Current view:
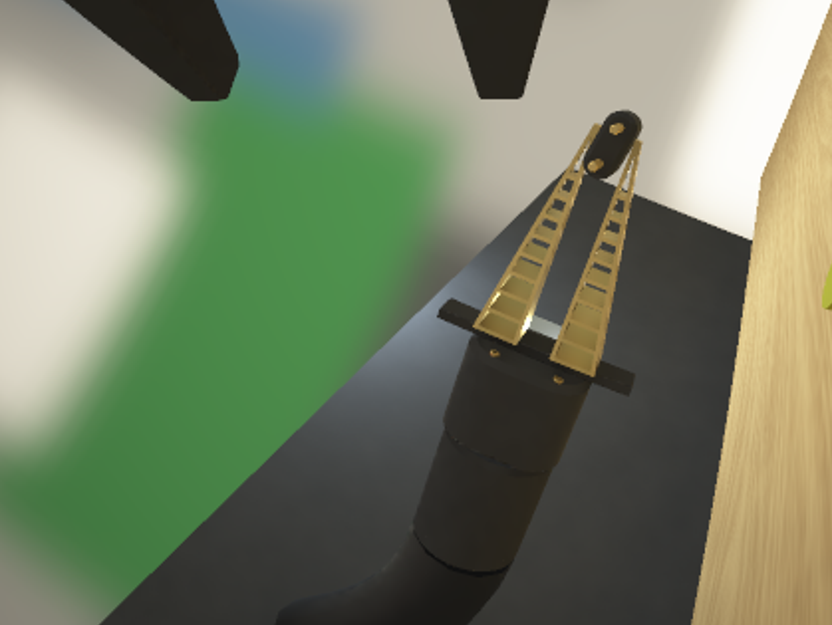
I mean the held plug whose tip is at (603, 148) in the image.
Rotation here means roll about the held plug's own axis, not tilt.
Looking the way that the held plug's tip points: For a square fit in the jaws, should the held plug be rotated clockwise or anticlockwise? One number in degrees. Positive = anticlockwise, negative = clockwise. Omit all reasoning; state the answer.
-9

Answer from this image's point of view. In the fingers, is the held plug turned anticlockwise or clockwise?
Clockwise

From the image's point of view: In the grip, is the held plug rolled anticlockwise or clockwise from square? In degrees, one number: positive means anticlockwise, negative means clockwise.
-9

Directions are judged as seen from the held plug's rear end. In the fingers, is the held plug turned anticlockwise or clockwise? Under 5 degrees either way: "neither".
Anticlockwise

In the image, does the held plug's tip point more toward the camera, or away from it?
Toward
